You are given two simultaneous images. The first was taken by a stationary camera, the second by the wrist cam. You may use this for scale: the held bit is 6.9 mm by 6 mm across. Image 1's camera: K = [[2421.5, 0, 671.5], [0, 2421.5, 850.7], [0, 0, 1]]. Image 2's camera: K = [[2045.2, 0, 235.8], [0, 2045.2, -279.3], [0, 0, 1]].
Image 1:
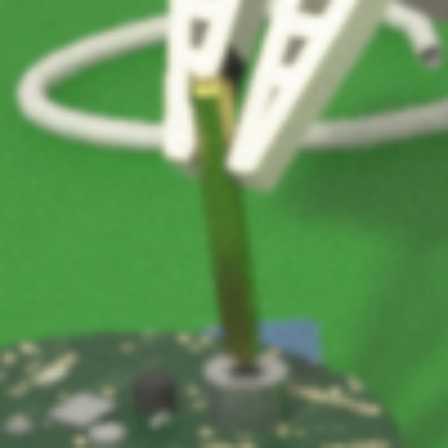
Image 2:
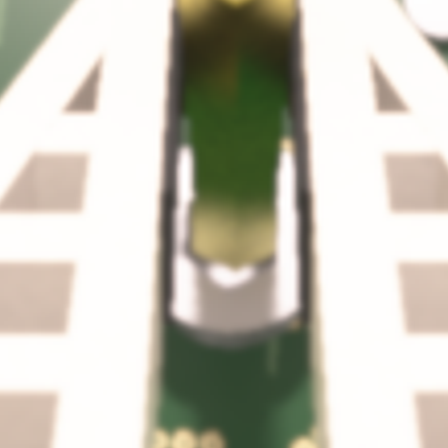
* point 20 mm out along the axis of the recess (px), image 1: (239, 261)
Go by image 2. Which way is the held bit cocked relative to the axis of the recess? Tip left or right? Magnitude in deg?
0°
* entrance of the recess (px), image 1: (246, 370)
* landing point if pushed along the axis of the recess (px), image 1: (245, 369)
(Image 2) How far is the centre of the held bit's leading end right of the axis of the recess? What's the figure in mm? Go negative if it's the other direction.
0.3
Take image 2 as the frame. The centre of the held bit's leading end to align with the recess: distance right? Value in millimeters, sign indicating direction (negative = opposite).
-0.3
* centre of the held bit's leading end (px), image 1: (244, 355)
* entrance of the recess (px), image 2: (231, 232)
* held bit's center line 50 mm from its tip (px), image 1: (208, 84)
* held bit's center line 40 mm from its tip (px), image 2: (236, 16)
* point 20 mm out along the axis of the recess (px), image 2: (230, 180)
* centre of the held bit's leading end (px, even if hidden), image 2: (235, 228)
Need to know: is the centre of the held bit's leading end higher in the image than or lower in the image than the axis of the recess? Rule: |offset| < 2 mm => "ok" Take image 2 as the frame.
ok
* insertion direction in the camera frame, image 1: [-0.05, 0.81, 0.59]
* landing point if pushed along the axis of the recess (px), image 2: (235, 234)
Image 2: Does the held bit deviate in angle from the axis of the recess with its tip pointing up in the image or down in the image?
down
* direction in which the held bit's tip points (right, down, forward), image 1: [0.00, 0.73, 0.68]
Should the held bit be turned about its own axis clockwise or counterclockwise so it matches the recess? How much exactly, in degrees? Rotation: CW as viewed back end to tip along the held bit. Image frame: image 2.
clockwise, 4°
